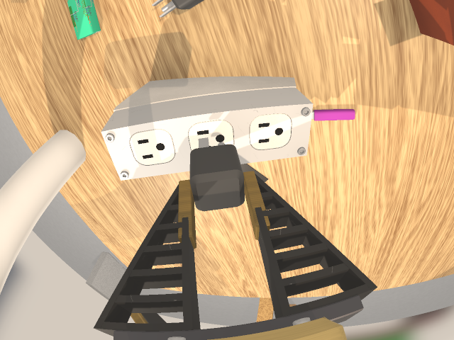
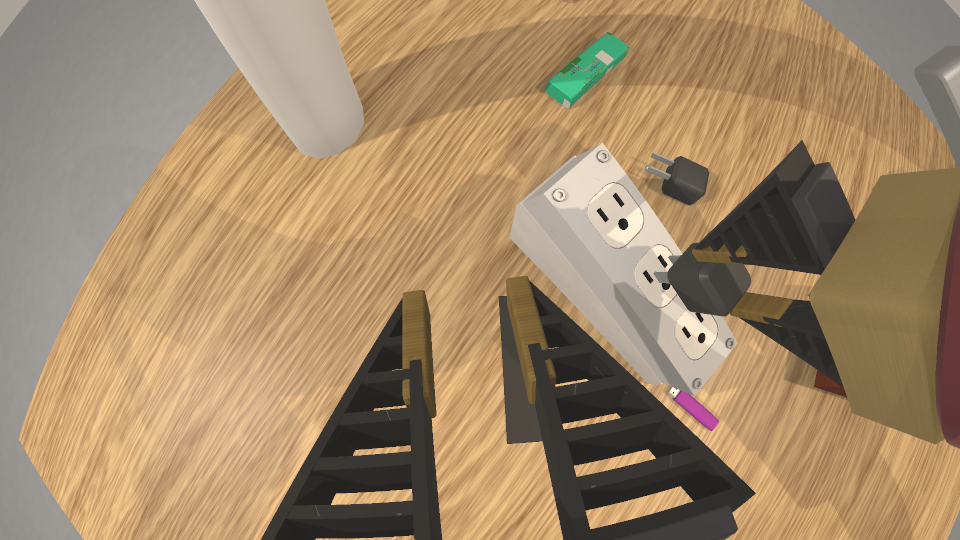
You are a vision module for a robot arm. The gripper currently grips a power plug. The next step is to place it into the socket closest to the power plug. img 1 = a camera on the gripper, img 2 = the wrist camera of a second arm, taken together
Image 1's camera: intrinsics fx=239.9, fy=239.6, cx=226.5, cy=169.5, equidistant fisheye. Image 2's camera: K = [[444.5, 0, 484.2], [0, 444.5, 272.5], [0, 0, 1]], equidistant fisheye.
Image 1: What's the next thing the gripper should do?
It's lined up and straight, so slide it straight in.
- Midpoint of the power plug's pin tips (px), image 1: (212, 146)
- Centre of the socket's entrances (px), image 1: (211, 139)
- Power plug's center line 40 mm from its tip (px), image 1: (217, 186)
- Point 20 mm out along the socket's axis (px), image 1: (213, 156)
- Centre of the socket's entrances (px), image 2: (660, 276)
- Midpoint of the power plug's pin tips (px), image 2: (669, 276)
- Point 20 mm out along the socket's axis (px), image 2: (682, 277)
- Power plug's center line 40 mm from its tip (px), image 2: (720, 278)
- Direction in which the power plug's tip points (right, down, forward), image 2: [-0.22, -0.01, 0.98]
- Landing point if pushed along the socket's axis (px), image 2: (660, 276)
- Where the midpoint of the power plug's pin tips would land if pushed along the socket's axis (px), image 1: (211, 139)
